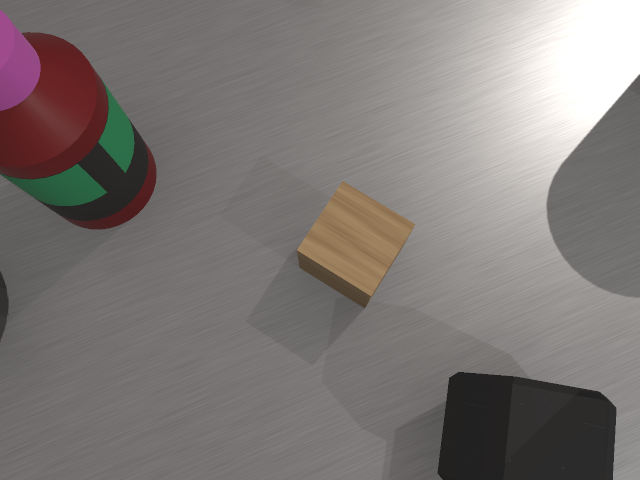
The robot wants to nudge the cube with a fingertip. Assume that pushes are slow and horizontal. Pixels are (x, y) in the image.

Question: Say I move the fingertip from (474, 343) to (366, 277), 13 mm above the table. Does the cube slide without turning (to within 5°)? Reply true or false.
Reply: false
